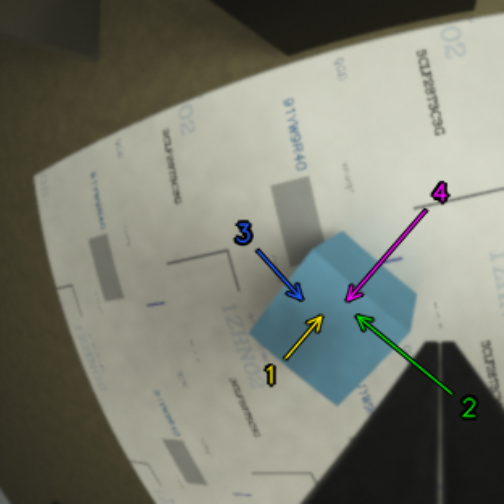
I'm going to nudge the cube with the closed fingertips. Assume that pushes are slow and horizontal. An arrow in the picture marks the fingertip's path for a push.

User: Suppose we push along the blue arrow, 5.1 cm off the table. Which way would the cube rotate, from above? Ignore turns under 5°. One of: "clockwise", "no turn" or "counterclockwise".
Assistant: no turn
